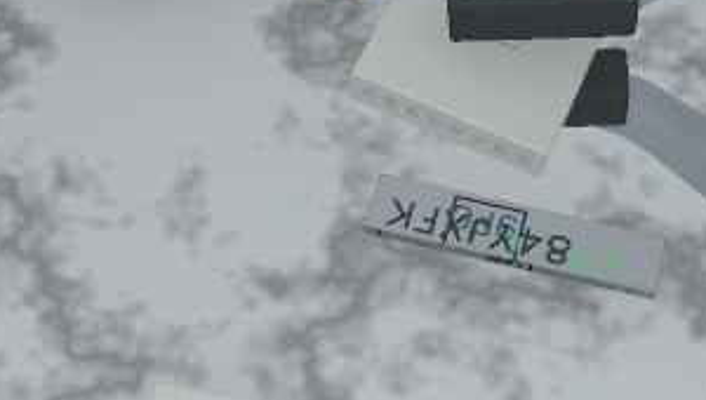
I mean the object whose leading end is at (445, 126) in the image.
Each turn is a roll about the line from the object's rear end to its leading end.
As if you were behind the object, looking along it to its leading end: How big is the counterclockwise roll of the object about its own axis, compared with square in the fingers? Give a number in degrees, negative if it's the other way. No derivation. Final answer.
13.9
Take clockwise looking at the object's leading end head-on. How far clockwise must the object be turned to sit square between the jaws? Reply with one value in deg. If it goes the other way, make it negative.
-13.9
